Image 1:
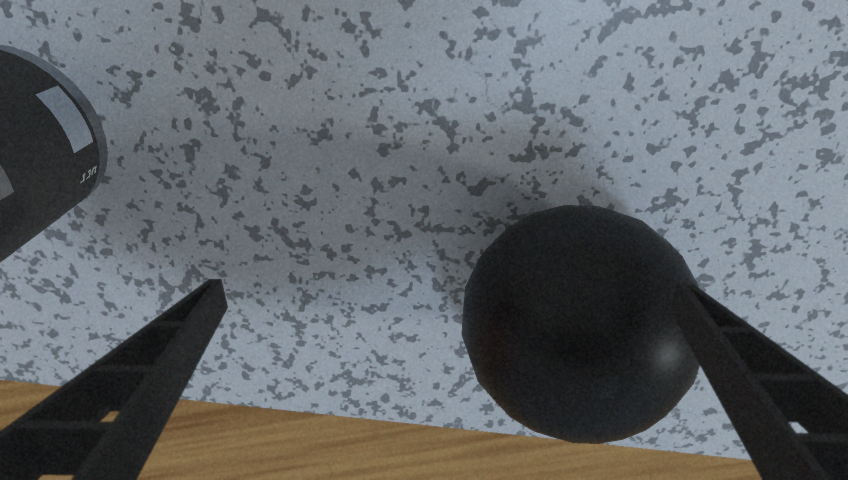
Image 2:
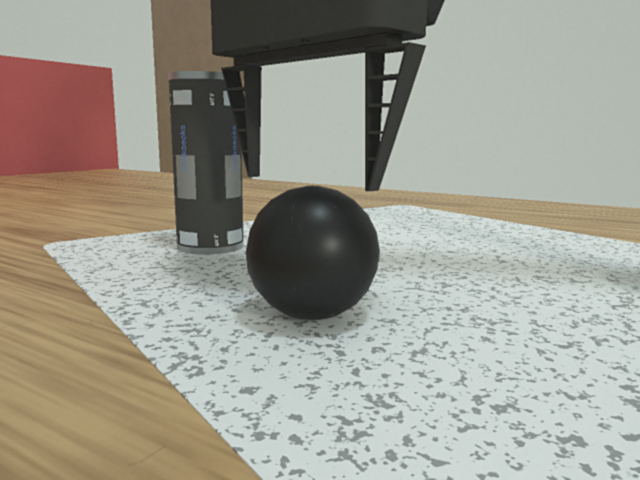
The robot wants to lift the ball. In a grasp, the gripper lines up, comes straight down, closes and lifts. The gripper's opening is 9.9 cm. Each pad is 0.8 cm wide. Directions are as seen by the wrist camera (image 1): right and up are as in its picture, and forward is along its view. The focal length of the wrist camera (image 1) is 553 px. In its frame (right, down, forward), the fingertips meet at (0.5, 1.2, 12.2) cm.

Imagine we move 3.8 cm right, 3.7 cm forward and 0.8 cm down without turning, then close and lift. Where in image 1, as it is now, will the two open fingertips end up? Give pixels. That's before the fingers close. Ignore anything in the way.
(402, 308) and (750, 311)

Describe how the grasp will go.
It's held firmly, and lifts cleanly.
